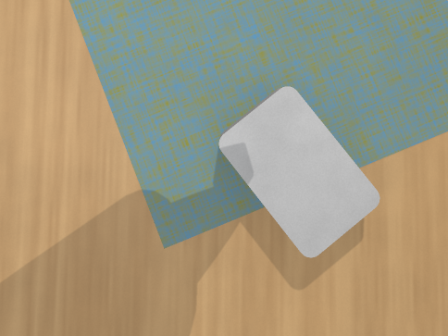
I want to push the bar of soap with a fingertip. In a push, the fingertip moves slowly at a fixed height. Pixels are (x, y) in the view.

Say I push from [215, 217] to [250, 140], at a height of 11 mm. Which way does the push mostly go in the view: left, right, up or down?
up

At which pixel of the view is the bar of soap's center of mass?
[295, 167]

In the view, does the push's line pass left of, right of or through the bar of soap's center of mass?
Left of it

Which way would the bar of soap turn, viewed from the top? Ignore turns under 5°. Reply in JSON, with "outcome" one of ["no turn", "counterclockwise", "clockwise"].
{"outcome": "clockwise"}
